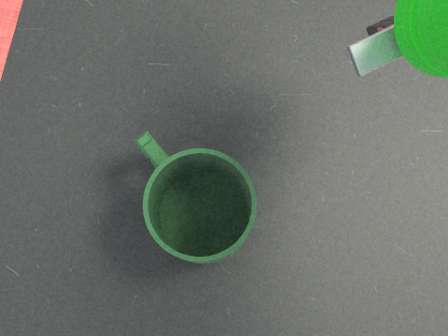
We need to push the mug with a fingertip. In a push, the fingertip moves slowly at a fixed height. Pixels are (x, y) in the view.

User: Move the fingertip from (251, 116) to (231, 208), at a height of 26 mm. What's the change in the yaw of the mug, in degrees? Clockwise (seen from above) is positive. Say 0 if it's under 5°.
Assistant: 54
